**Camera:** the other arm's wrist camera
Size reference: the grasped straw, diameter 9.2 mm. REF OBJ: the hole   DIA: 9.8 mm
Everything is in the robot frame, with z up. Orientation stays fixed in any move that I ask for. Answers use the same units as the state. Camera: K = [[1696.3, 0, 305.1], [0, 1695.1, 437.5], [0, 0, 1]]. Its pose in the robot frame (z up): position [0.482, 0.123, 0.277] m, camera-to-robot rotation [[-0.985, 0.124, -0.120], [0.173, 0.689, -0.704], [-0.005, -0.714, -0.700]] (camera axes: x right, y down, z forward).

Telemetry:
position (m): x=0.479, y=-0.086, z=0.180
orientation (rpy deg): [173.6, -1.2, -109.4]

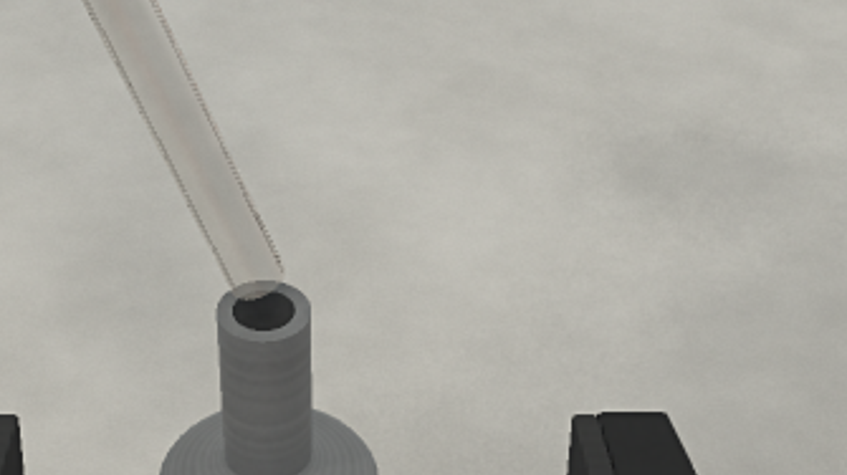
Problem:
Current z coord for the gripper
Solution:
0.180
